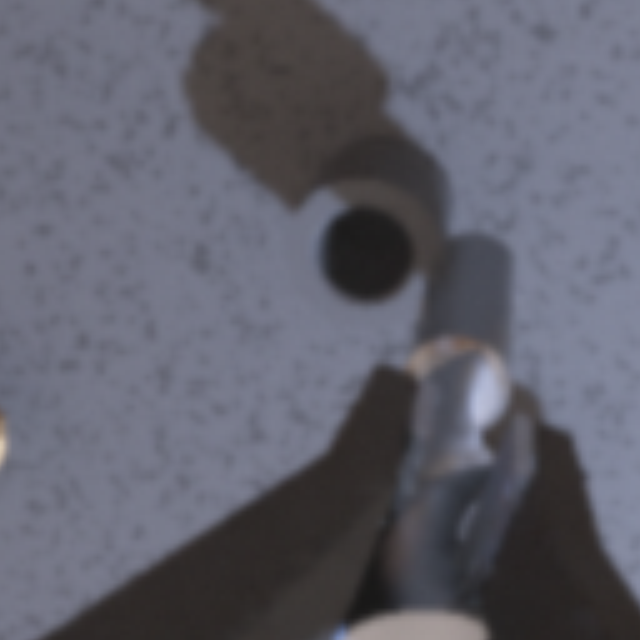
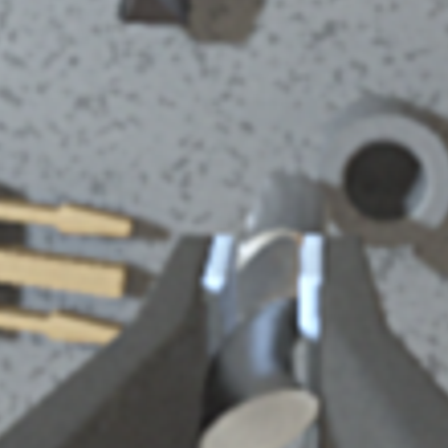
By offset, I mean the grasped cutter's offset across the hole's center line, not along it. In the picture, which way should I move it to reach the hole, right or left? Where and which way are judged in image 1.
left
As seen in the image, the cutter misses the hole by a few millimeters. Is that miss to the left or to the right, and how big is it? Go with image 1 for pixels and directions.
To the right, 16.2 mm
